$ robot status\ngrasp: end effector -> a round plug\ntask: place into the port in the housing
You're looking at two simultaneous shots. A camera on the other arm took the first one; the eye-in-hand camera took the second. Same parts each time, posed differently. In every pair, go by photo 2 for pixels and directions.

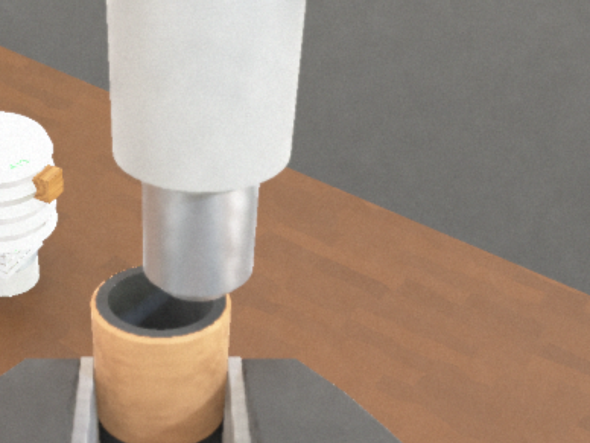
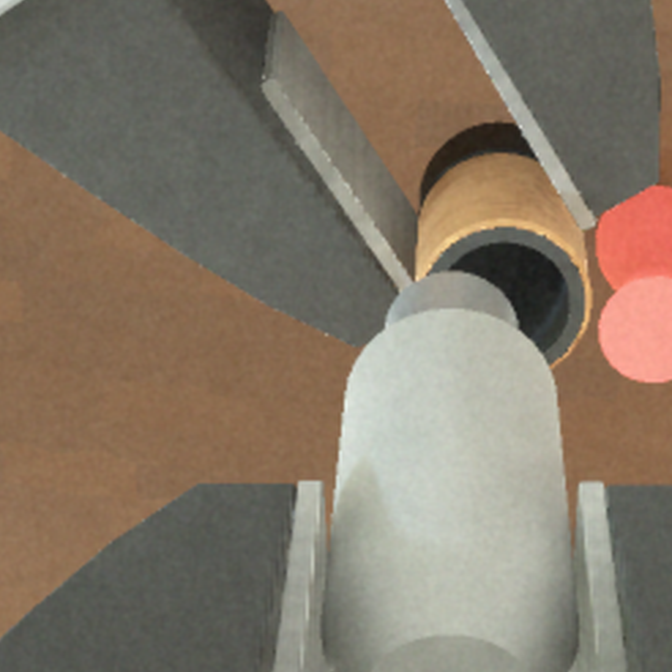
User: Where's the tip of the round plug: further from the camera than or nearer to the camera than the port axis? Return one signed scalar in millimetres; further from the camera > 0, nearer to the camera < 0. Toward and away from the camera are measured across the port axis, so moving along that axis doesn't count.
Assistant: -0.2
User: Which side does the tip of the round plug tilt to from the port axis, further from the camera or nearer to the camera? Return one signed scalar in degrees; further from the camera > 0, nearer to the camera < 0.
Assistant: 0
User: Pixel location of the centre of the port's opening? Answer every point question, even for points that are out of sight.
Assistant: [503, 305]
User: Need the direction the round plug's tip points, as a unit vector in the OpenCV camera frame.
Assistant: [0.00, -0.63, 0.78]

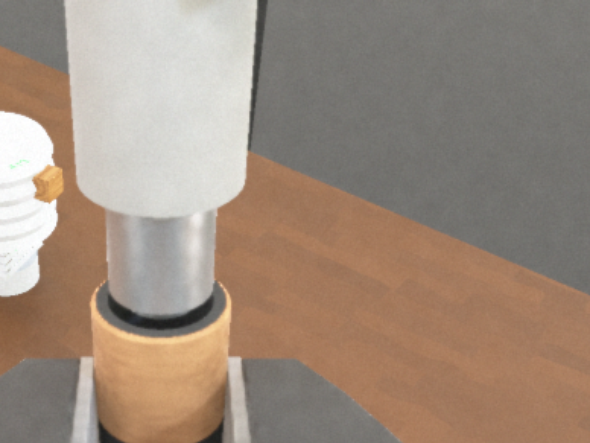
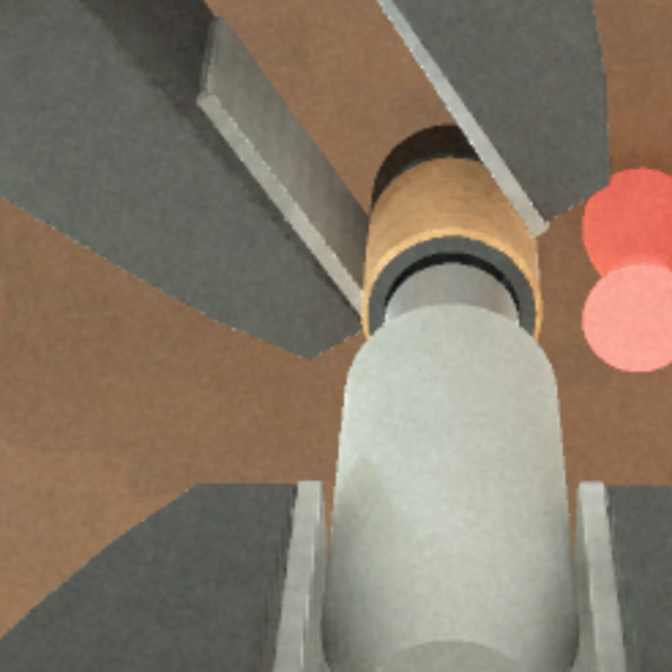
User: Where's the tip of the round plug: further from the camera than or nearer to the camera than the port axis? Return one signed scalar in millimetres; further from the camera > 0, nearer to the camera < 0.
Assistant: 0.0
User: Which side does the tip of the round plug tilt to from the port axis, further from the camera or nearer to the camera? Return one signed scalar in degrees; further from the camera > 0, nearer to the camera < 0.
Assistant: 0
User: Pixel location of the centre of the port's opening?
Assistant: [451, 316]
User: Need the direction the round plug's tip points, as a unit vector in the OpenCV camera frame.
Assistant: [0.00, -0.64, 0.77]
